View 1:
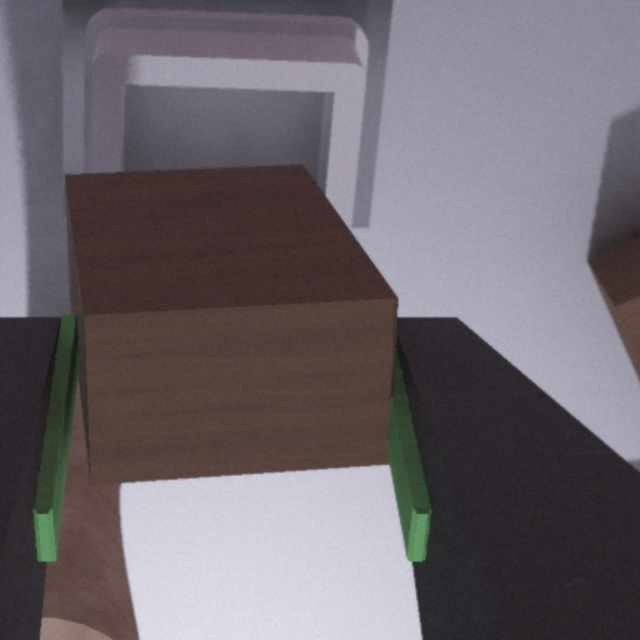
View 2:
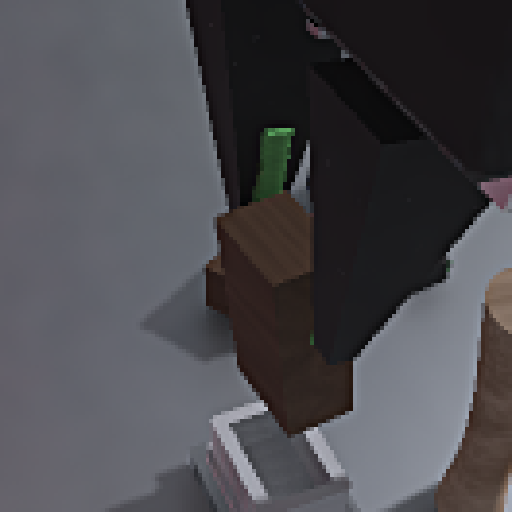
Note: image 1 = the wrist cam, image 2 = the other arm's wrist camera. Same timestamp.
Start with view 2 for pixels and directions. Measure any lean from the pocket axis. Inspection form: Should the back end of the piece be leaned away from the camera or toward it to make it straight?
The back end should be leaned 4° toward the camera.
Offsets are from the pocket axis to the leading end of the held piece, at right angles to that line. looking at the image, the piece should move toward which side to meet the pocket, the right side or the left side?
the left side
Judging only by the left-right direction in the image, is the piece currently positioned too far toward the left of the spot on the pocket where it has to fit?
No
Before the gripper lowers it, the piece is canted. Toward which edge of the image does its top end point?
Left
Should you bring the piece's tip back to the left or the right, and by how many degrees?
The left, 7°
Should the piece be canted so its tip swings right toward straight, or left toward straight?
Left
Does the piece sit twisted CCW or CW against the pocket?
It sits twisted 2° CCW.
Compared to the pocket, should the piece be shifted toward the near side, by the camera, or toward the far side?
Toward the far side, 5 mm.
